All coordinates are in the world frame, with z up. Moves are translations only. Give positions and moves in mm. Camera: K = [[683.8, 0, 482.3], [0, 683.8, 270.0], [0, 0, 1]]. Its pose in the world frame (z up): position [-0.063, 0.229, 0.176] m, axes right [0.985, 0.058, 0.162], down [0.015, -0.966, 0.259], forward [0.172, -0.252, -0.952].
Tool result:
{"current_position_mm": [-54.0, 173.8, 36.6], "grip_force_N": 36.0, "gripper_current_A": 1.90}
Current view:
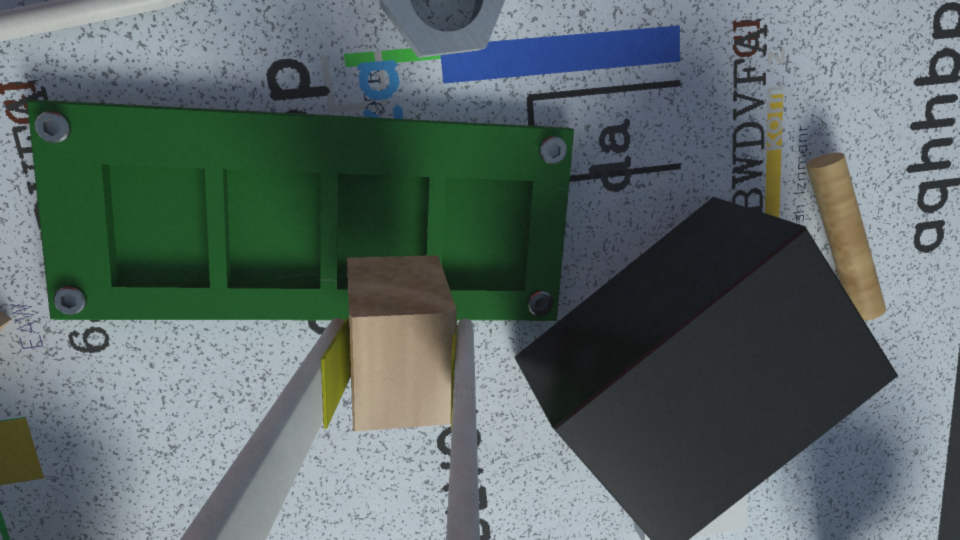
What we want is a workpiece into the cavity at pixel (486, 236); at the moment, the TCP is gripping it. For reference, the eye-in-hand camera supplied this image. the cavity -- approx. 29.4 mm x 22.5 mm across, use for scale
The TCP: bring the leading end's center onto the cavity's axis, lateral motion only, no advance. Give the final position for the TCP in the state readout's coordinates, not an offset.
[-29.9, 189.2, 36.6]
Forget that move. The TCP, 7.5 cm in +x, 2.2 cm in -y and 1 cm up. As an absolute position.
[21.0, 151.8, 46.6]
